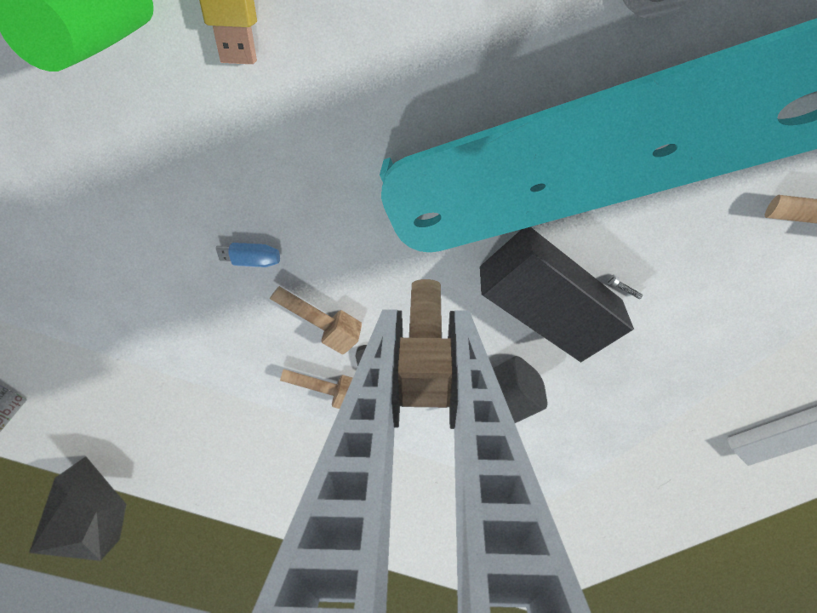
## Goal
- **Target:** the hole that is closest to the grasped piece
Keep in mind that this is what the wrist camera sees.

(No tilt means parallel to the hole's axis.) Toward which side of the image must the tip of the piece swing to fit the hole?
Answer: Right

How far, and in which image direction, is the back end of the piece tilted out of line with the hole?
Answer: 2° to the right

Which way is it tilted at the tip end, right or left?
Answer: left

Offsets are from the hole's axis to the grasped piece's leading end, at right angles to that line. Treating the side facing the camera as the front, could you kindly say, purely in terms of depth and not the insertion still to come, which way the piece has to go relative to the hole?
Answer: Toward the front

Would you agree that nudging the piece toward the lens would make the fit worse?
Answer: No

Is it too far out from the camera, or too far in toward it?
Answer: Too far out from the camera, 4.1 mm.

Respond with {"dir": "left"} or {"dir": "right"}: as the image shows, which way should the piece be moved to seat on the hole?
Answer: {"dir": "left"}

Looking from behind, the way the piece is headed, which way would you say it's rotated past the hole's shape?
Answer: Clockwise.

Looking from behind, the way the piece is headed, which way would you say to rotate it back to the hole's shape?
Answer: Counterclockwise.
